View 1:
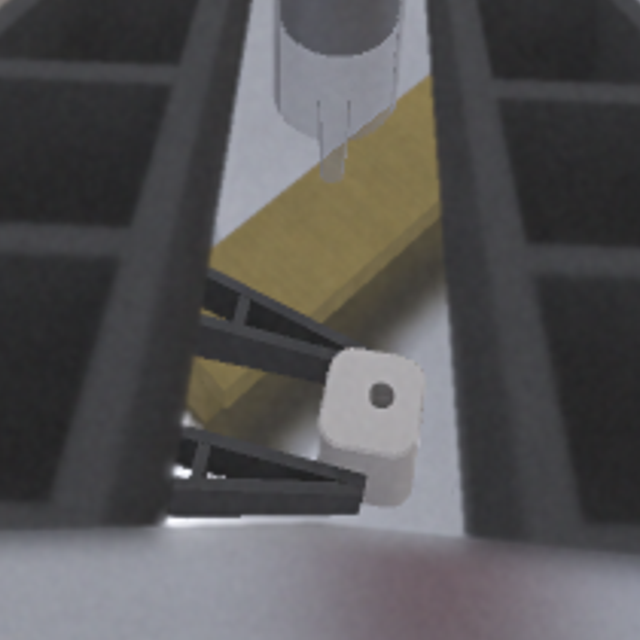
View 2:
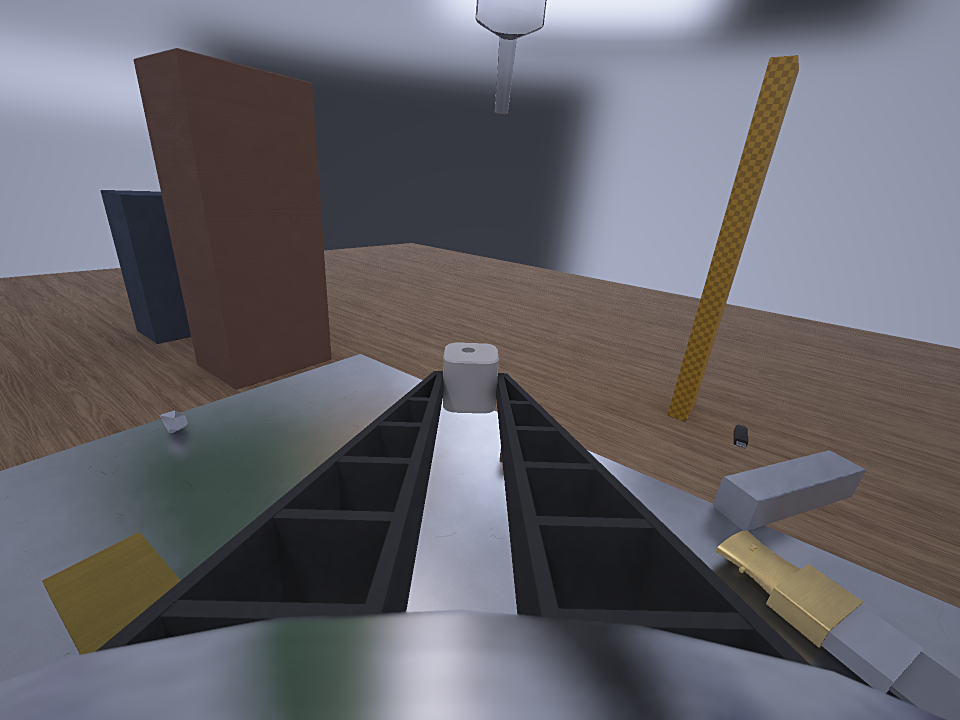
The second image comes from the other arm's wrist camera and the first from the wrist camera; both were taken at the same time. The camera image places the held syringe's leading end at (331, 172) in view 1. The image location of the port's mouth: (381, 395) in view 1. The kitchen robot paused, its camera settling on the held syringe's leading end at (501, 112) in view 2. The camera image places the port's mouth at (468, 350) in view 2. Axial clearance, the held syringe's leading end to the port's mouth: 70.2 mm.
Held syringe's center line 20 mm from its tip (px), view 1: (335, 85)
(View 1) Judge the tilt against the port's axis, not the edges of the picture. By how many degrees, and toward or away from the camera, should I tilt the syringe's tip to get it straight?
2.8 degrees, toward the camera.
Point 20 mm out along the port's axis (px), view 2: (470, 293)
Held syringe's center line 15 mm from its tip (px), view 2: (507, 42)
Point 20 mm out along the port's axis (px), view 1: (386, 334)
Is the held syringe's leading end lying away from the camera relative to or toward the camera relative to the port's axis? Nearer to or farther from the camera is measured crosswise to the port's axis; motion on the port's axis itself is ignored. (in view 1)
Toward
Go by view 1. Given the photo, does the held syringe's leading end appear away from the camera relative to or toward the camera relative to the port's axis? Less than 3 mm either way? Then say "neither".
Toward
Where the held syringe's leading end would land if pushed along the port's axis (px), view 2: (487, 361)
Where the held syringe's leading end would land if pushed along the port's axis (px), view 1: (323, 421)
